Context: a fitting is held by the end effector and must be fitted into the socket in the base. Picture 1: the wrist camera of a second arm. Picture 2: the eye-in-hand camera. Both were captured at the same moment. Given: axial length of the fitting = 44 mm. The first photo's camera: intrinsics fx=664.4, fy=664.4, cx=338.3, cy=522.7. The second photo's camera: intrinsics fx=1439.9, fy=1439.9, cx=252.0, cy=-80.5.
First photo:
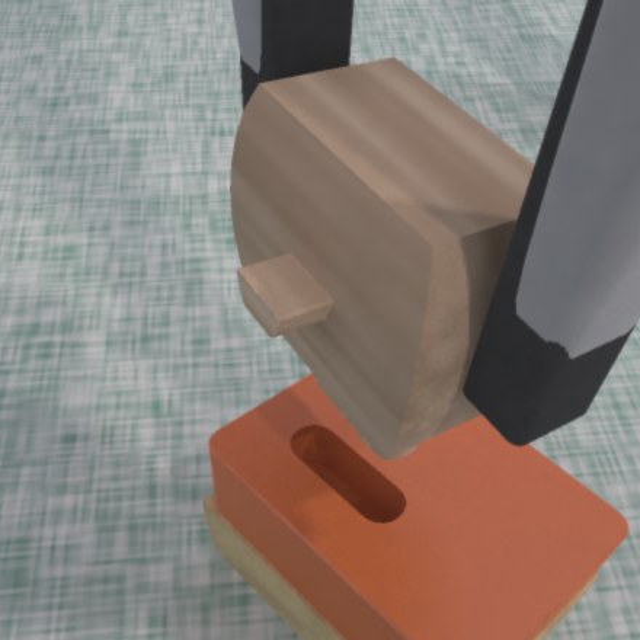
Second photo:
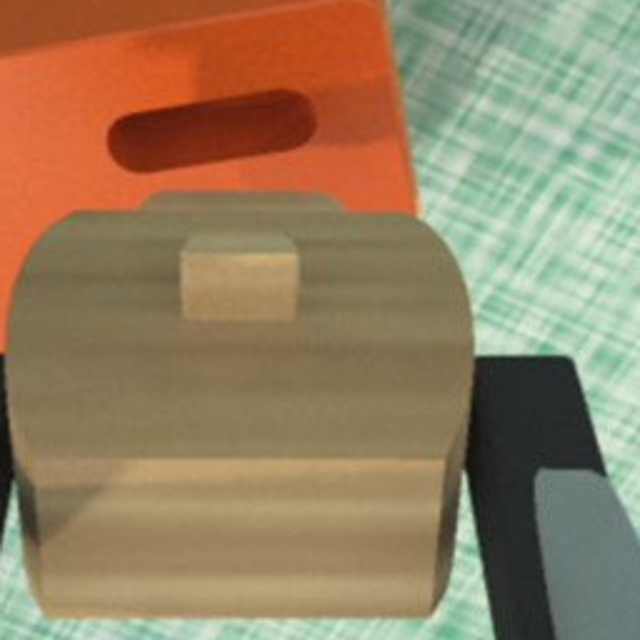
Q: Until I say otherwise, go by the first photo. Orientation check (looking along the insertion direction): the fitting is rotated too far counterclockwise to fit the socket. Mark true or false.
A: False

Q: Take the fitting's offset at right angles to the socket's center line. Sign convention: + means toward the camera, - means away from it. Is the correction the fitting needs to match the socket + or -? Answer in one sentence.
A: The correction is +.

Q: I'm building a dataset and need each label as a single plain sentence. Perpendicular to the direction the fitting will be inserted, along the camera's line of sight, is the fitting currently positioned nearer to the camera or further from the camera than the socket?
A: It is positioned further from the camera.

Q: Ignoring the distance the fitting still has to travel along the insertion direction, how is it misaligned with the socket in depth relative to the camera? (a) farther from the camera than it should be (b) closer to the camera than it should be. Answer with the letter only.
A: a

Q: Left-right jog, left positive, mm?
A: 1 mm
